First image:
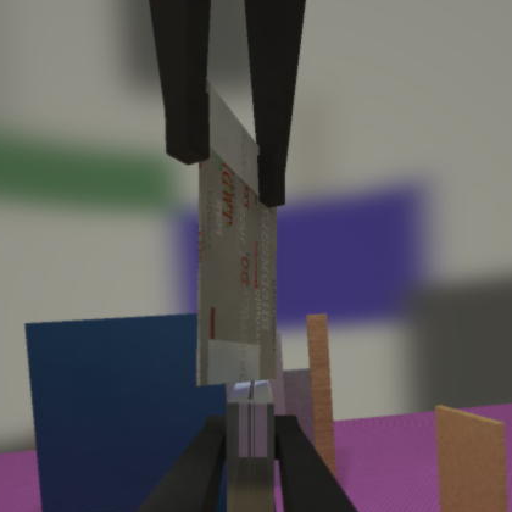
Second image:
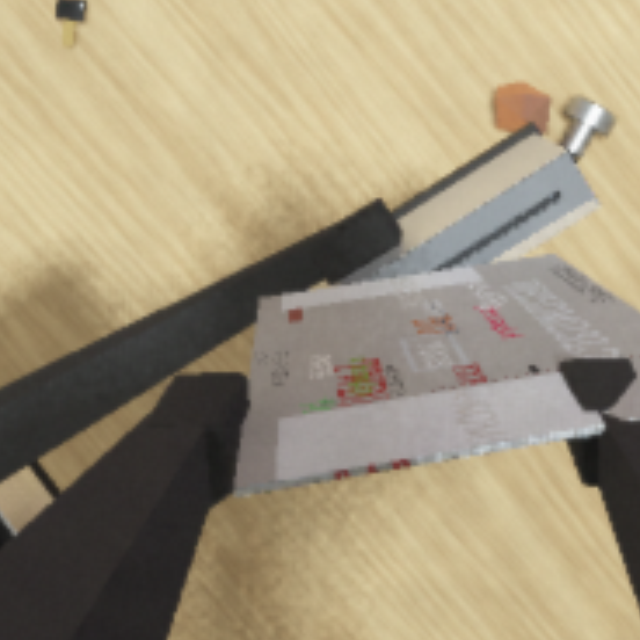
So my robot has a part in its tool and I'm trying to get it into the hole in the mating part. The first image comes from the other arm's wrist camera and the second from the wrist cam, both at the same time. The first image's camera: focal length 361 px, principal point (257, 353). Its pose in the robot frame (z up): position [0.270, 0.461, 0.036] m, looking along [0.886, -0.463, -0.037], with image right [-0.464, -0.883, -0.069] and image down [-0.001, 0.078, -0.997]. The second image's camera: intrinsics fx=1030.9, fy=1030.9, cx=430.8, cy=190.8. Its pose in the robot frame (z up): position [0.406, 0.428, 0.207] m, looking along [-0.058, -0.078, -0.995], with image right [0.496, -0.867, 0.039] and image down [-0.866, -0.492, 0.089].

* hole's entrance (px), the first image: (252, 386)
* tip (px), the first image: (244, 382)
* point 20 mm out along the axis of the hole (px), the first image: (252, 328)
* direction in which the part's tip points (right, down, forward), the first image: [0.00, 1.00, -0.03]
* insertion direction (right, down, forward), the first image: [0.00, 1.00, 0.04]
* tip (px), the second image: (409, 277)
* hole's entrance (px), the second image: (434, 274)
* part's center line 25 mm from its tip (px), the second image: (427, 308)
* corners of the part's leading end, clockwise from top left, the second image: (267, 296), (546, 254), (547, 259), (268, 301)
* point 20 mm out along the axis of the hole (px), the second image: (444, 302)
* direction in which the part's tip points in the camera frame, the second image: [-0.13, -0.11, 0.98]
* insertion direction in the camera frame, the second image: [-0.08, -0.15, 0.99]
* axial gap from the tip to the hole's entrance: 1.8 mm
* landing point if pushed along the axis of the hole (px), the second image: (409, 275)
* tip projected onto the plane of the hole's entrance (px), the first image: (244, 387)
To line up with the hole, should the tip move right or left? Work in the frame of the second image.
right
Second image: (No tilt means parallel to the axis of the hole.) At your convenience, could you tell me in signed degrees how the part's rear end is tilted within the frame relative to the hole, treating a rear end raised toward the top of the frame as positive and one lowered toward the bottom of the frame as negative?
+1.9°
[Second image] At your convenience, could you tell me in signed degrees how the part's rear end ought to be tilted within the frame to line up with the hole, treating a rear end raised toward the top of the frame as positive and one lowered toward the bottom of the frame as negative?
-1.9°
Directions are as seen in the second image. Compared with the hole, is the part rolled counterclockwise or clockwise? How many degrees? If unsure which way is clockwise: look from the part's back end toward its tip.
clockwise, 25.2°
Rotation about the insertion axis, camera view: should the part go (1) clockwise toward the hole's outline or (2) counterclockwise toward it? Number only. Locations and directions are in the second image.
2
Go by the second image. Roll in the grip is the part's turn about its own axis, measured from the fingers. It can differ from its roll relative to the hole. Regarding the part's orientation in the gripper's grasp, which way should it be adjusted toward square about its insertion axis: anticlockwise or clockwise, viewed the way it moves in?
Clockwise
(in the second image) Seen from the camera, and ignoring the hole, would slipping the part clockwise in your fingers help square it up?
Yes
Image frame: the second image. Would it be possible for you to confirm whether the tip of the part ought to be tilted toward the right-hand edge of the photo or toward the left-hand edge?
It ought to be tilted toward the right-hand edge.
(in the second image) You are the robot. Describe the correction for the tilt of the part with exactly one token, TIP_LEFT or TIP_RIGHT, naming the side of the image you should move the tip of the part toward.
TIP_RIGHT
